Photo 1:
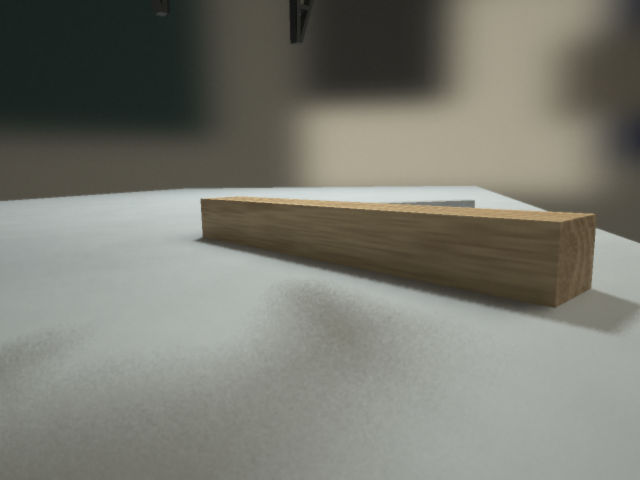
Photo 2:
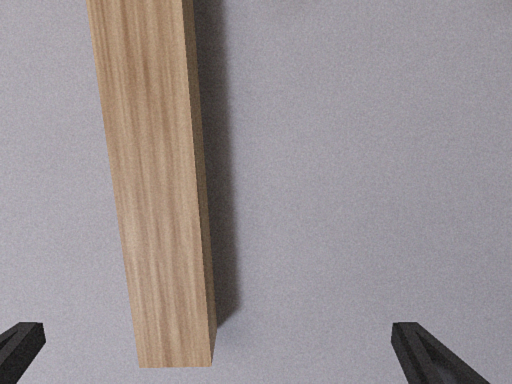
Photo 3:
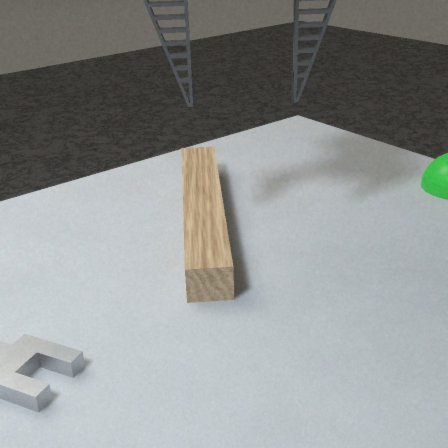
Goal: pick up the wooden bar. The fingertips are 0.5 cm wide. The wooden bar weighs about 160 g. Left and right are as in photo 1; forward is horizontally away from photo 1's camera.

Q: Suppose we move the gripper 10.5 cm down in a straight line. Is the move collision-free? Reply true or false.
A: false
